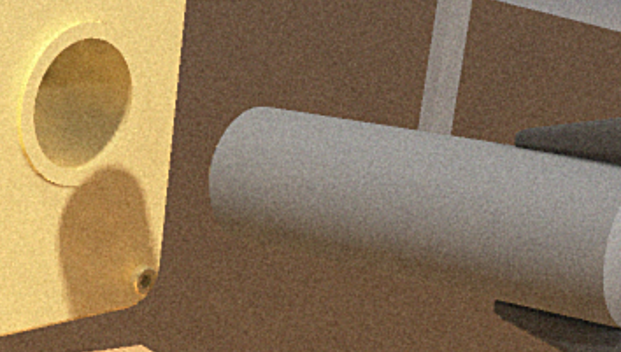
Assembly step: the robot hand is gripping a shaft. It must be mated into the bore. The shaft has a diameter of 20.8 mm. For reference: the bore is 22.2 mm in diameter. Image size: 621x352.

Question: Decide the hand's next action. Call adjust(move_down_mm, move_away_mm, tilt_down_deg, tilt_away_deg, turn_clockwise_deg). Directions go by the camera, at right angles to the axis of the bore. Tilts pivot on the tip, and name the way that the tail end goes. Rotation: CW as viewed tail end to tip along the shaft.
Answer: adjust(-2.5, -3.0, 5, 1, 0)
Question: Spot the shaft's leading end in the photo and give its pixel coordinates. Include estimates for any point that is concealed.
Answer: (245, 172)
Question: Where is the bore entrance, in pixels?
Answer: (84, 104)
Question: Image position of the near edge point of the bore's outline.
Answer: (37, 89)
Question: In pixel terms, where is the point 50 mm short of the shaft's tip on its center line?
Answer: (522, 226)
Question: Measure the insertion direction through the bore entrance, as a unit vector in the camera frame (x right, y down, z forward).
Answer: [-0.68, -0.32, 0.65]
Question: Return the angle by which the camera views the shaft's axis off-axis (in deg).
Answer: 49°
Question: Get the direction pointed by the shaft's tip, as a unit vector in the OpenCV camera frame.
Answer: [-0.69, -0.23, 0.68]
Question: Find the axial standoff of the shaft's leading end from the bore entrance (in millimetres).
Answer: 35.1 mm
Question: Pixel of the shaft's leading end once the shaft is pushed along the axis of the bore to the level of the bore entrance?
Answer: (91, 123)
